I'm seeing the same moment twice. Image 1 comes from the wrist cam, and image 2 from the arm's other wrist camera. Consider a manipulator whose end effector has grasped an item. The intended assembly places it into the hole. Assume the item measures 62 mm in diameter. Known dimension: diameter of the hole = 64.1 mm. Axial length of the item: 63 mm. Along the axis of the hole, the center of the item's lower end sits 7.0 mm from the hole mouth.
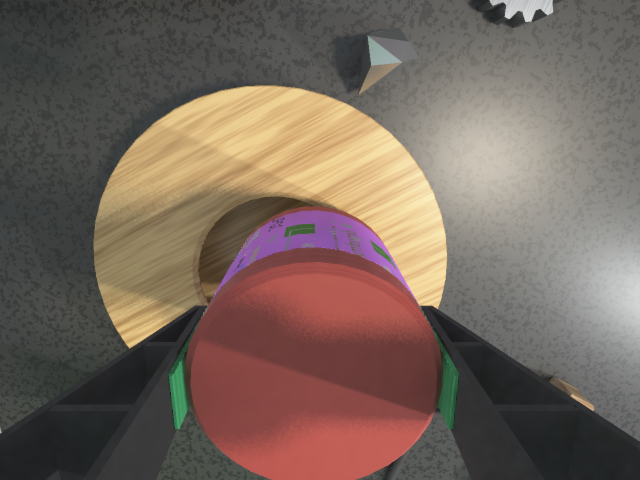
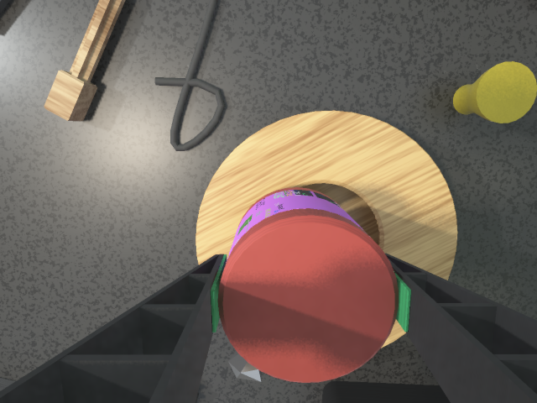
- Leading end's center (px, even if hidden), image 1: (313, 283)
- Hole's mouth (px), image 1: (277, 275)
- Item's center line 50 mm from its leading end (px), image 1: (313, 357)
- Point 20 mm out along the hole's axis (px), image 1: (272, 296)
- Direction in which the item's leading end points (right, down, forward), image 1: [0.00, -0.27, 0.96]
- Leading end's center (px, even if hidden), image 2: (294, 245)
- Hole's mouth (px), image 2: (321, 242)
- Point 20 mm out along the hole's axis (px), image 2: (327, 255)
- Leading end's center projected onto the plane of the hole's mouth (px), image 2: (293, 241)
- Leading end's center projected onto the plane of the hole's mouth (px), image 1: (313, 276)
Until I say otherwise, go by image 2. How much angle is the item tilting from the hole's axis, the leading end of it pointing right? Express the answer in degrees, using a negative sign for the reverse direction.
0
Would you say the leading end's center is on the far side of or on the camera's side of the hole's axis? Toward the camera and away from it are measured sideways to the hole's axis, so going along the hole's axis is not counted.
Camera's side
